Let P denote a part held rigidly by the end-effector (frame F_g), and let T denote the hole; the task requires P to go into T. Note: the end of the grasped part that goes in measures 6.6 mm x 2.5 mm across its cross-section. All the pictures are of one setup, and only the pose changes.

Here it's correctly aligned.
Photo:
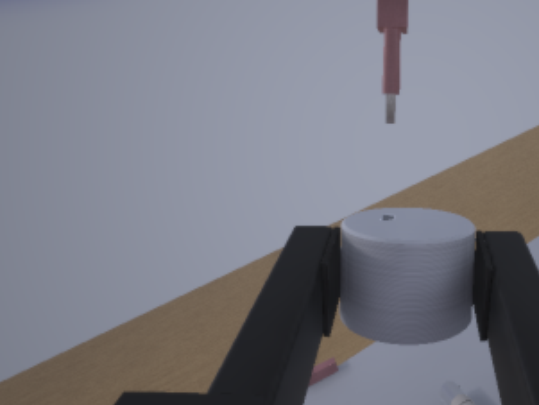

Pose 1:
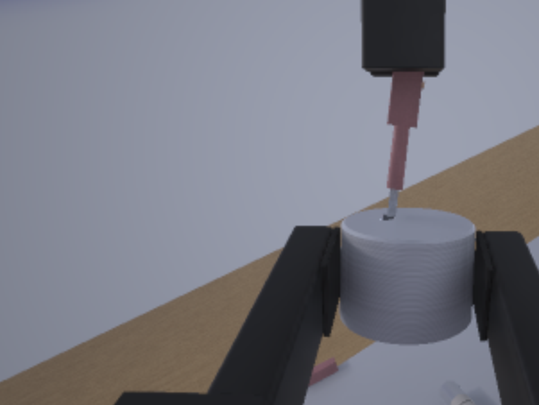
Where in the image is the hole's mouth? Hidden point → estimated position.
(388, 216)
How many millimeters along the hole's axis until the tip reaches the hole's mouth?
1 mm

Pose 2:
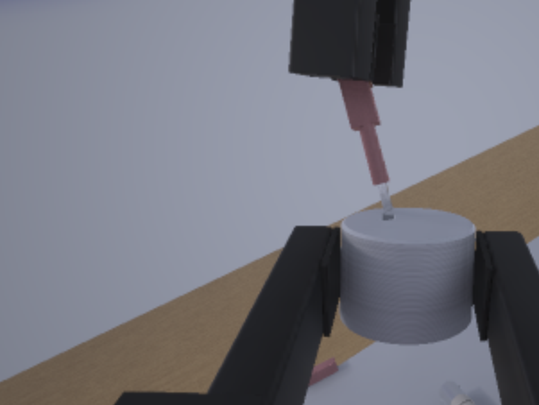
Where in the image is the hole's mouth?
(388, 216)
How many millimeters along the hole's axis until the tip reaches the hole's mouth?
1 mm

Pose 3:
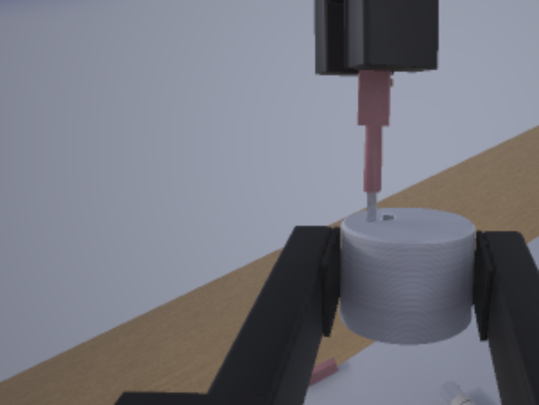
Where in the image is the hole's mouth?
(388, 216)
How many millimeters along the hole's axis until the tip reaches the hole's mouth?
0 mm

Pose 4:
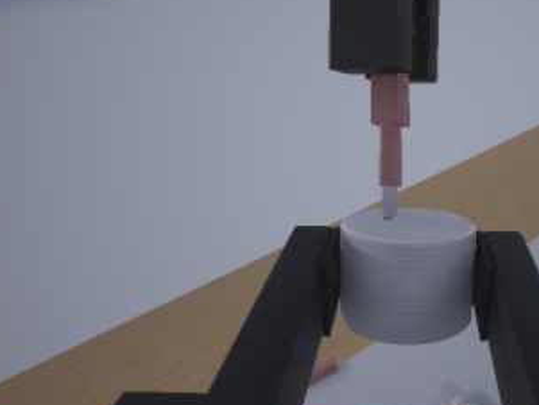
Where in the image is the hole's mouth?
(388, 216)
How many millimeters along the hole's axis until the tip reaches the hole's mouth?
1 mm

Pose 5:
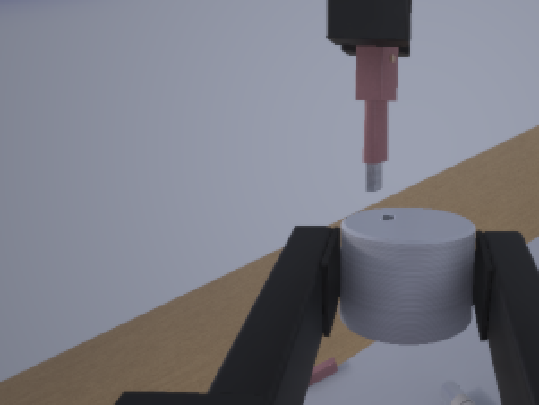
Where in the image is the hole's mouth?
(388, 216)
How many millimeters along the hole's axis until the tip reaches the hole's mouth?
8 mm
